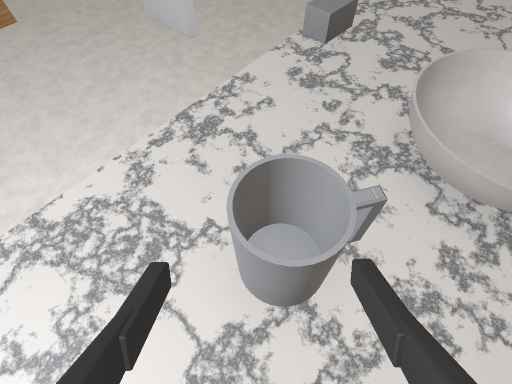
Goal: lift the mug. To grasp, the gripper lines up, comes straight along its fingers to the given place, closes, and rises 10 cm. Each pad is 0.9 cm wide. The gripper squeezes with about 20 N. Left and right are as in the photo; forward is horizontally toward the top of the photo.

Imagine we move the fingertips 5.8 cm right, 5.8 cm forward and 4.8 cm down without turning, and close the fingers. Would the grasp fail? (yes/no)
no
